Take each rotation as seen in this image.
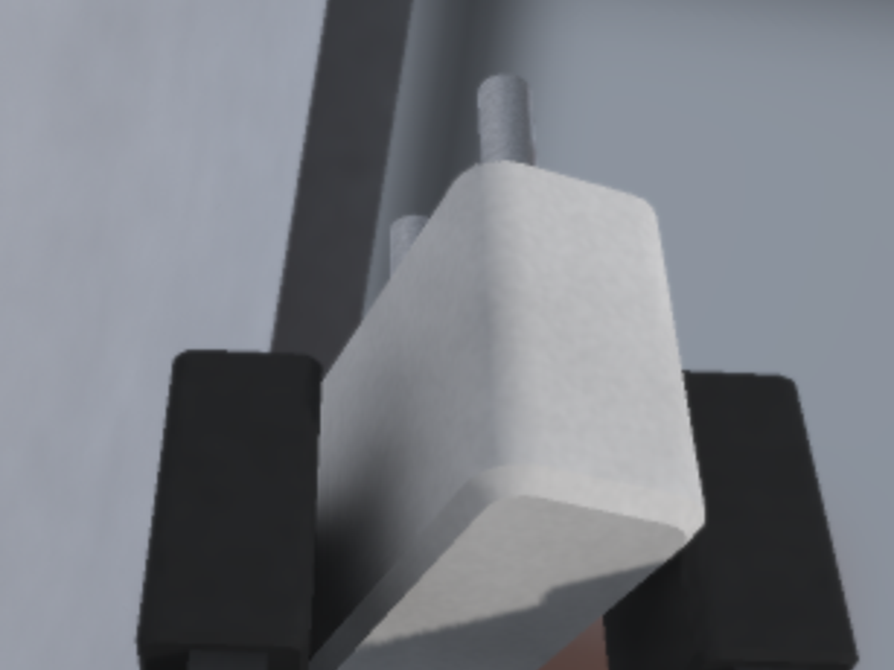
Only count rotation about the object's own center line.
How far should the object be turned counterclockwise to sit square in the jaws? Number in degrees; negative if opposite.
18
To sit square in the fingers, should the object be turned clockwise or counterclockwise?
counterclockwise
